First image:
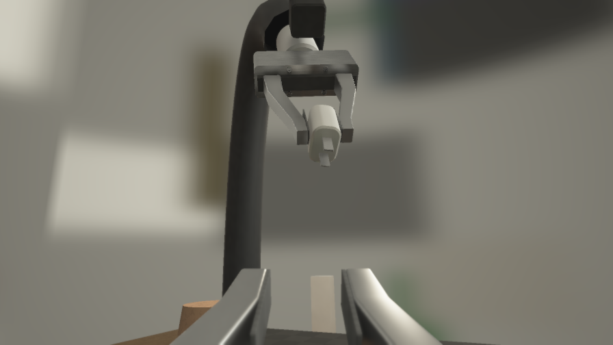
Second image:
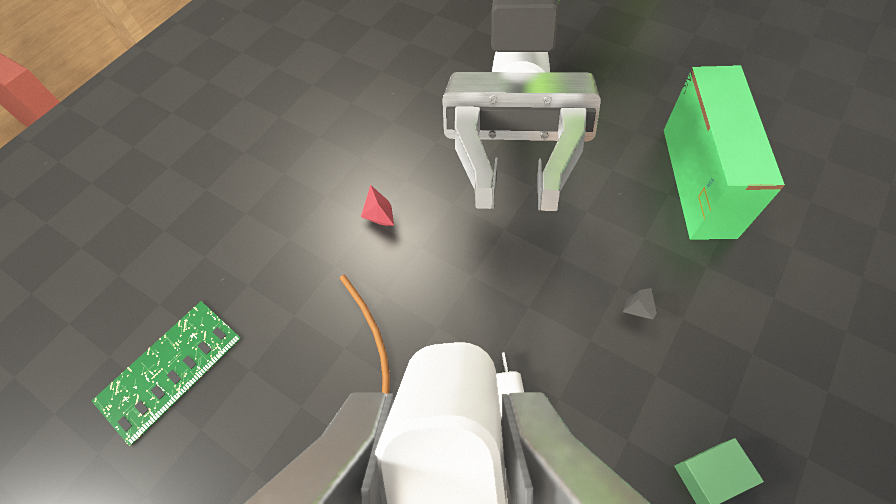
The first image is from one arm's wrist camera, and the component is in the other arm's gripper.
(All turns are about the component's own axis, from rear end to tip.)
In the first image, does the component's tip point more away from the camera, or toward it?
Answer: Toward
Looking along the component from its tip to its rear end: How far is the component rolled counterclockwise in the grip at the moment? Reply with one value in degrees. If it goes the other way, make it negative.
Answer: -7
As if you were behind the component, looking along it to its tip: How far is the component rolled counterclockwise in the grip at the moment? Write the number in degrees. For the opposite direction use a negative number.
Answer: 7
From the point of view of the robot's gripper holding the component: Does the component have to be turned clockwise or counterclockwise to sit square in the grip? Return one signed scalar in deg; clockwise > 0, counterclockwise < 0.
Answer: 7
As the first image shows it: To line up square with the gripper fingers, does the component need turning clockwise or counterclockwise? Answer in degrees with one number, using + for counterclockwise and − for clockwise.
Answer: 7
